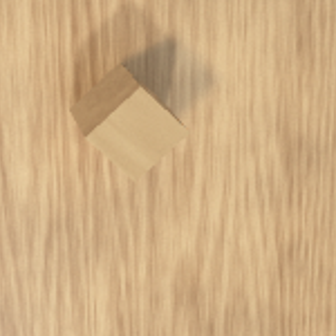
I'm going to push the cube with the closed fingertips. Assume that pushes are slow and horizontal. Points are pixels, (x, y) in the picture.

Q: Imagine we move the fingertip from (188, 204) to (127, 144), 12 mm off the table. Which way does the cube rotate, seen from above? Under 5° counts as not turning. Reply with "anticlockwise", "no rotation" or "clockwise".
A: clockwise
